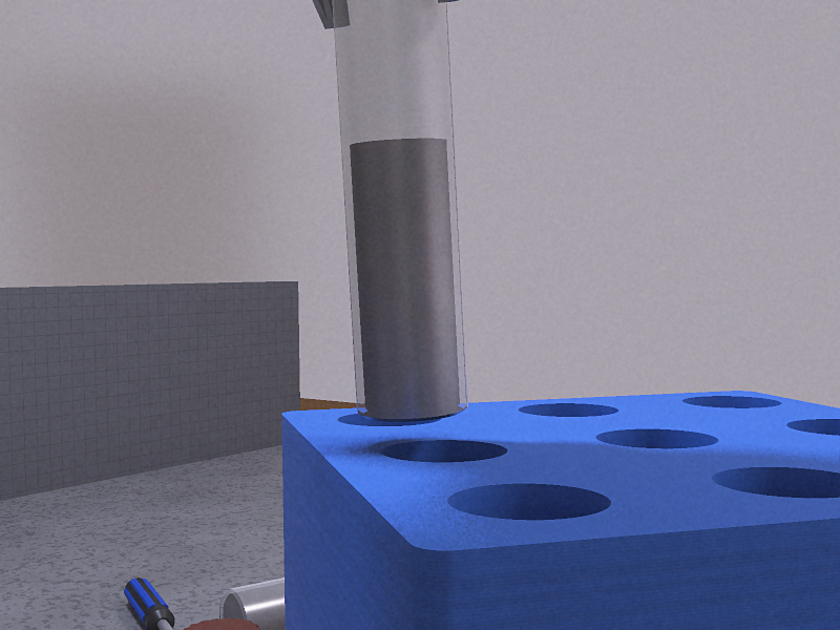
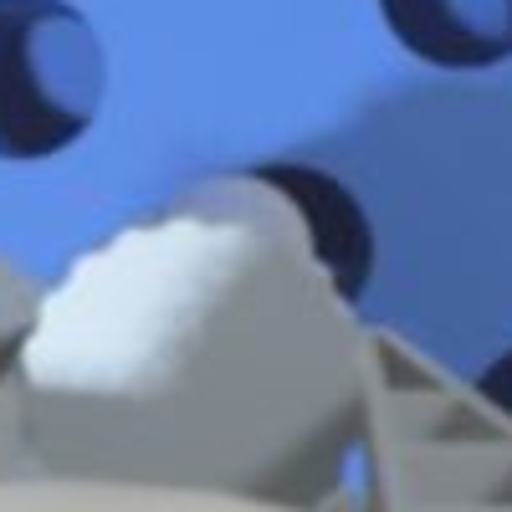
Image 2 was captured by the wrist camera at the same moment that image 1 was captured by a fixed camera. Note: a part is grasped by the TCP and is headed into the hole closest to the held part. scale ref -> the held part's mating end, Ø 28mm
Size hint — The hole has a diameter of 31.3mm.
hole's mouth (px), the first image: [443, 450]
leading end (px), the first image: [413, 411]
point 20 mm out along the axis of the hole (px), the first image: [443, 369]
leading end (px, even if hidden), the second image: [231, 255]
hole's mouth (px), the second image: [286, 250]
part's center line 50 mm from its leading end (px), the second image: [220, 295]
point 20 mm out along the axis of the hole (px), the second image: [287, 256]
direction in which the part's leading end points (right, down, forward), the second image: [0.02, -0.11, 0.99]
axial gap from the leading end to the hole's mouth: 9 mm
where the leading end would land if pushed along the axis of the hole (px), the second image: [232, 252]
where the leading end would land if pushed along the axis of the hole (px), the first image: [413, 446]

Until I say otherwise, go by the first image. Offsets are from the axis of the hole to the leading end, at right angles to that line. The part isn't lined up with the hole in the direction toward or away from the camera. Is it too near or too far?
Too far

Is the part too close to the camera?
No.

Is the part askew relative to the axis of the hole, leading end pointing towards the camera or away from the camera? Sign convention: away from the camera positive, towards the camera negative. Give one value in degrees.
3

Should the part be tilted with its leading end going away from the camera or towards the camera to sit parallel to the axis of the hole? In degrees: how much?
towards, 3°

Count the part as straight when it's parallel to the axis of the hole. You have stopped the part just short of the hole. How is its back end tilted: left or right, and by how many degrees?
Left, 2°

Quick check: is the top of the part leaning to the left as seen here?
Yes.

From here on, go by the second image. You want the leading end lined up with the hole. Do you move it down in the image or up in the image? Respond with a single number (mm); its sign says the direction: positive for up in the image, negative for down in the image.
0
